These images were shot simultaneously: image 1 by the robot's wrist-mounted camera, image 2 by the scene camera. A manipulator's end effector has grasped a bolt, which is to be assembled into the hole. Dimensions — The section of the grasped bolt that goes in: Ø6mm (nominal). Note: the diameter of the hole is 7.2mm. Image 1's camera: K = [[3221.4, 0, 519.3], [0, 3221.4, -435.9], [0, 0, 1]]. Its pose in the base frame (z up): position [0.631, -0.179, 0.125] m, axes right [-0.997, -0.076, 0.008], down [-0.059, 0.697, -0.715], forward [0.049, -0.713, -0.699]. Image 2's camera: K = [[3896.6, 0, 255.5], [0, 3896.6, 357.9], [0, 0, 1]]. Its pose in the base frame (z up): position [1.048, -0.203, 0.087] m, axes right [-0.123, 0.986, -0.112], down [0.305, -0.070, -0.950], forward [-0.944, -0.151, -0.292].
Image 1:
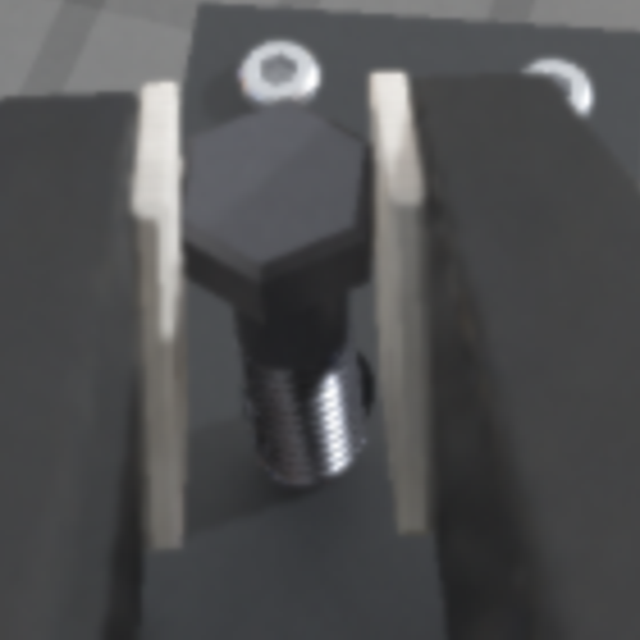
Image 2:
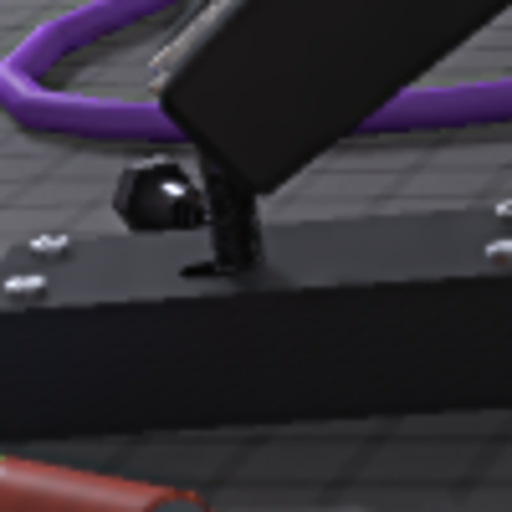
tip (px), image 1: [309, 439]
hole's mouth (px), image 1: [307, 390]
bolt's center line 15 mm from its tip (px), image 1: [286, 273]
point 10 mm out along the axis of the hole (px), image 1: [300, 285]
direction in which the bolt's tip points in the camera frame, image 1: [0.03, 0.73, 0.68]
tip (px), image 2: [239, 264]
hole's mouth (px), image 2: [211, 269]
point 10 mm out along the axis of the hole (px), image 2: [201, 180]
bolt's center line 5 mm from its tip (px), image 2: [233, 220]
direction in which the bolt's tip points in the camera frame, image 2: [0.13, 0.94, 0.33]
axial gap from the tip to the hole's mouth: 0.0 cm
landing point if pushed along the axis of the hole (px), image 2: [239, 266]
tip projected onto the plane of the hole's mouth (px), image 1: [309, 442]
